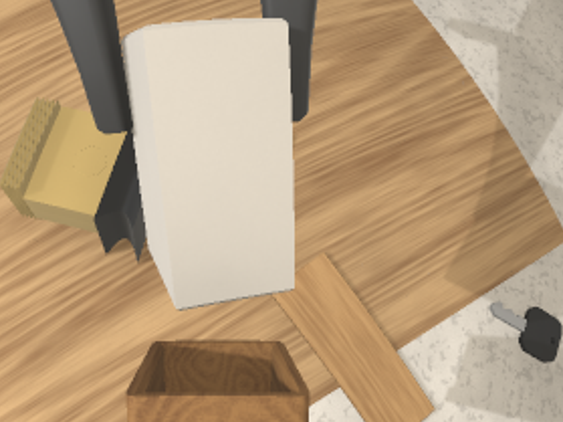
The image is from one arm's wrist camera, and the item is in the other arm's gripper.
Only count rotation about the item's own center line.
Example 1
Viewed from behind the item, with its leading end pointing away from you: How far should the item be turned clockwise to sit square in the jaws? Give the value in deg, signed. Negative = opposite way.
29
